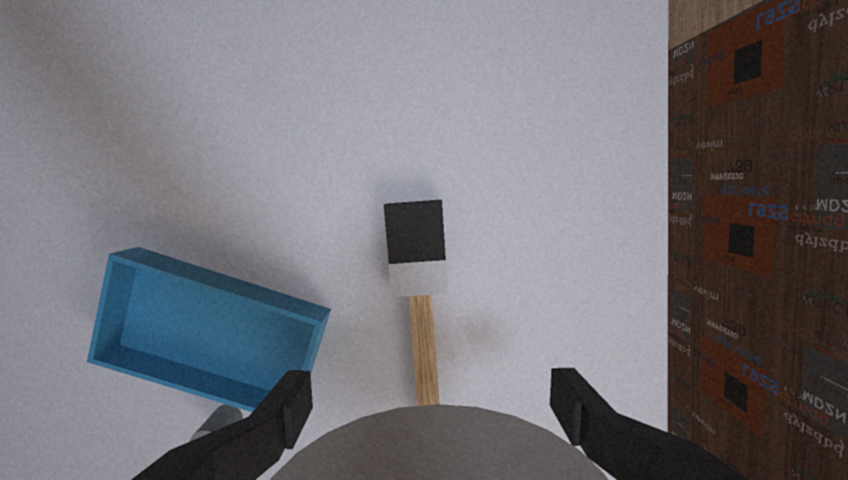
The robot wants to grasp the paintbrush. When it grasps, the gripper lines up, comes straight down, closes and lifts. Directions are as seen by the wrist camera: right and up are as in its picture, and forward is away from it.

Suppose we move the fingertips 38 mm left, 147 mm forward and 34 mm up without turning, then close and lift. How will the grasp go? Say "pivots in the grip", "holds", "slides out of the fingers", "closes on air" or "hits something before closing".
hits something before closing

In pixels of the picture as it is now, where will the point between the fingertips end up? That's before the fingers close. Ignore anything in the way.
[378, 267]

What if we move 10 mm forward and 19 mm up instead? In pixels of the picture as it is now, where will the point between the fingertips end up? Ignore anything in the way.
[430, 329]

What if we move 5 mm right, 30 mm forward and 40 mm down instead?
[440, 449]

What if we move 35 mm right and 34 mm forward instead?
[504, 357]

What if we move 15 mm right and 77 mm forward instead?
[453, 333]
